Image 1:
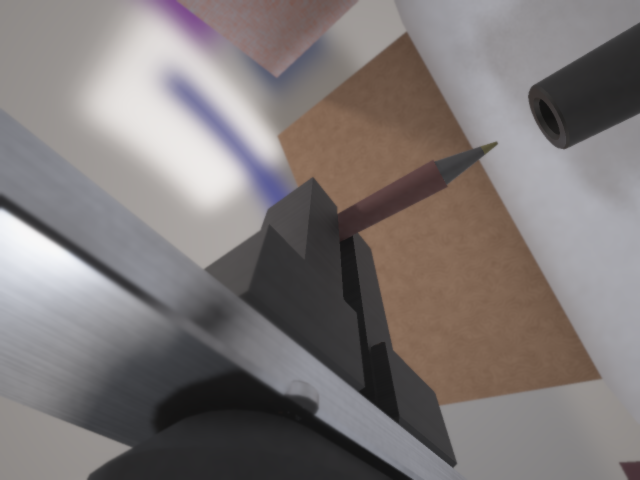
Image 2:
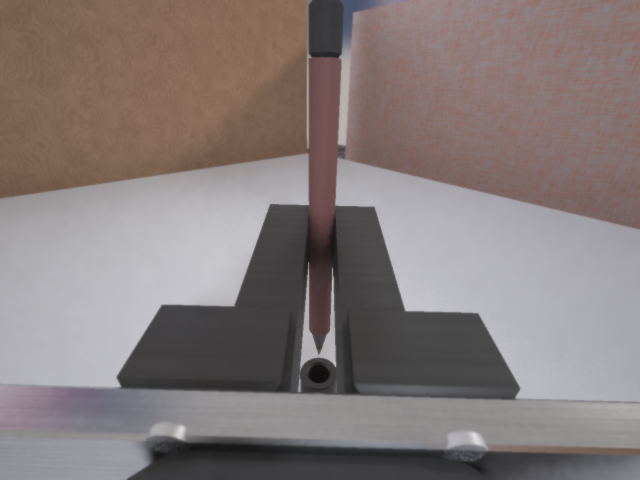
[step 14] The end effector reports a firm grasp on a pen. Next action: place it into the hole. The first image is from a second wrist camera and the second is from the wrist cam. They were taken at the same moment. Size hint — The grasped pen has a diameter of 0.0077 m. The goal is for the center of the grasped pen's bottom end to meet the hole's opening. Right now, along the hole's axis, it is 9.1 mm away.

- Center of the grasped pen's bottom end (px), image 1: (497, 142)
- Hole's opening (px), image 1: (546, 119)
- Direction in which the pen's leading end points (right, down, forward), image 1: [0.79, -0.42, -0.45]
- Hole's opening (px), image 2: (318, 372)
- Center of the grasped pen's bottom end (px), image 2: (319, 353)
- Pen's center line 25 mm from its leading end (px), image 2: (320, 302)
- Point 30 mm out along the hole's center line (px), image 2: (320, 314)
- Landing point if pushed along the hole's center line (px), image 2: (318, 370)
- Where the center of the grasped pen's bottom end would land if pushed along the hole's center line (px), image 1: (543, 117)
